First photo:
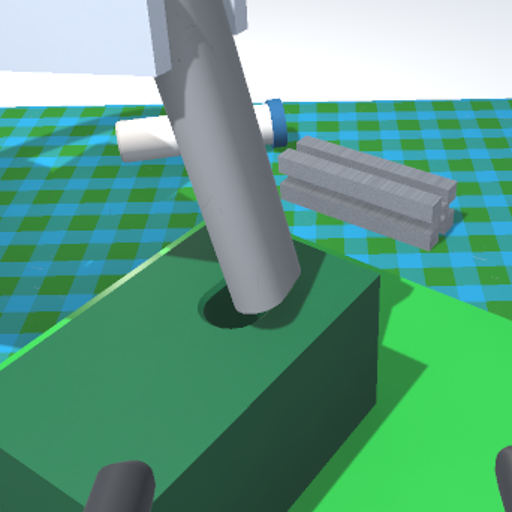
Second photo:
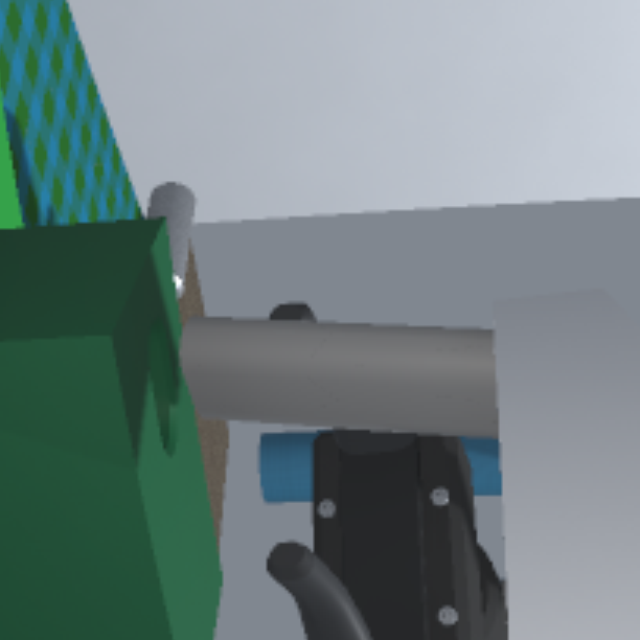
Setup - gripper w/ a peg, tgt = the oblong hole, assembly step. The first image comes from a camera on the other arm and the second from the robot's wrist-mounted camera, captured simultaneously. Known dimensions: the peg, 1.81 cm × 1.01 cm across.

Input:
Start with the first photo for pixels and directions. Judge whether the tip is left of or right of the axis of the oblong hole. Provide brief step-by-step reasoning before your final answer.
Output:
Tip at [268, 287], oblong hole at [246, 293]
Gap along the axis ≈ 4.7 mm
Pushed straight in, it lands at [270, 305]
Its miss has a component of 22.0 px right
Scale that way ≈ 5.02 px/mm
Offset = 22.0 / 5.02 = 4.4 mm
=> Right
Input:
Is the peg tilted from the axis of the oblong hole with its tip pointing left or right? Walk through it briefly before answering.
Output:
Tip at [268, 287]
50 mm back along its center line: [184, 26]
If it were straight, that would be at [244, 32]
The difference has a component of 59.8 px left
At about 6.49 px/mm, that's 59.8 / 6.49 = 9.2 mm
Its back end leans asin(9.2 / 50) = 11° that way, so its tip points right
=> Right
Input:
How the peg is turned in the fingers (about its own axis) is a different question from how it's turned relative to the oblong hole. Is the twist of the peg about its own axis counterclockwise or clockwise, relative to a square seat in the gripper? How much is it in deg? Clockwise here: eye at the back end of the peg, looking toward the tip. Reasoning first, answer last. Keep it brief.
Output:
Across its tip, its midline runs from [245, 287] to [292, 286]
Square in the fingers, that would run from [247, 285] to [290, 289]
So it's rolled about 9° counterclockwise
=> 9° counterclockwise
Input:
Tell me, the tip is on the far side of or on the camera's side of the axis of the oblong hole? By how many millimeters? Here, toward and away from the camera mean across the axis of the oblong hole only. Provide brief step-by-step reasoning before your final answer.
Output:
The first photo: tip at [268, 287], oblong hole at [246, 293]
The second photo: tip at [199, 367], oblong hole at [163, 386]
Let g be the gap along the axis, d the offset away from the first photo's camera, and s the offset to the right in the first photo
s ≈ 4.4 mm
In the first photo it looks 0.6 mm out along the axis: 0.77 g + 0.64 d - 0.01 s = 0.6
In the second photo it looks 5.7 mm out along the axis: 0.98 g - 0.2 d + 0.07 s = 5.7
Solving: g = 4.6 mm, d = -4.5 mm
=> 4.5 mm to the camera's side
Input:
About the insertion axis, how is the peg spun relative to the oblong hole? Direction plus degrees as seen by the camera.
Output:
CCW 16°
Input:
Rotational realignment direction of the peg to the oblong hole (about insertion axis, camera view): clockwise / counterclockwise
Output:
clockwise
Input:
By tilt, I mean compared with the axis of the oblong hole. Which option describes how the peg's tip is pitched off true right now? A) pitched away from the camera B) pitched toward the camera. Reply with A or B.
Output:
B
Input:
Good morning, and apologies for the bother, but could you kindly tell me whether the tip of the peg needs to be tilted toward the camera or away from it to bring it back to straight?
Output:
Away
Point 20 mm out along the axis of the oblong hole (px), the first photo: [237, 210]
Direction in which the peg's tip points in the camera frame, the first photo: [0.22, 0.84, 0.49]
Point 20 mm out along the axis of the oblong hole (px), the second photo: [295, 379]
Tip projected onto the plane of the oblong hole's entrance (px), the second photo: [170, 369]
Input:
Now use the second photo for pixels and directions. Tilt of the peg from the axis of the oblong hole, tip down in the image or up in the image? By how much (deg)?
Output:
6° up
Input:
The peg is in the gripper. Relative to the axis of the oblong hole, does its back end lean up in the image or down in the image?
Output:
Down
